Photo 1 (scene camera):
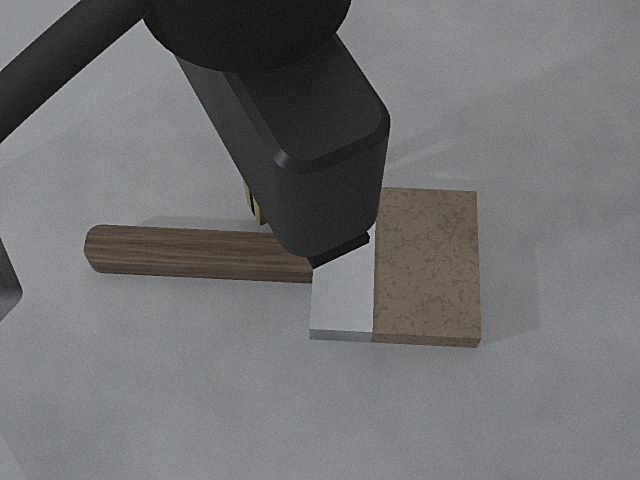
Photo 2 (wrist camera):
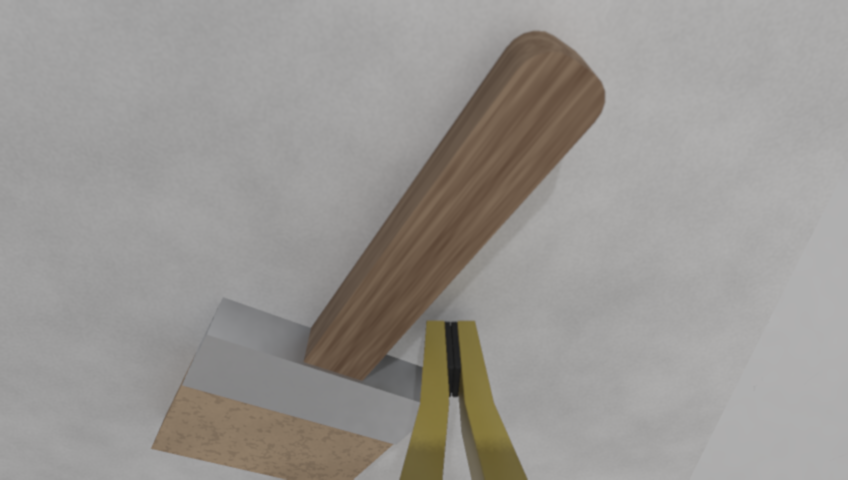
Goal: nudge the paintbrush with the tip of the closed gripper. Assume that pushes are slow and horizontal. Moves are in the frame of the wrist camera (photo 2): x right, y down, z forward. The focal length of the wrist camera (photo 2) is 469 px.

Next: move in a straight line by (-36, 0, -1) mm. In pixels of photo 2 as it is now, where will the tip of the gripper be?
(323, 337)

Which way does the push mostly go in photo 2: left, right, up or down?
left

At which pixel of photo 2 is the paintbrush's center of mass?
(324, 369)

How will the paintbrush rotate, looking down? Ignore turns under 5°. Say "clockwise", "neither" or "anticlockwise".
anticlockwise

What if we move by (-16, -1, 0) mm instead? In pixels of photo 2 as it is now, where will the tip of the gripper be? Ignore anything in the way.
(394, 332)
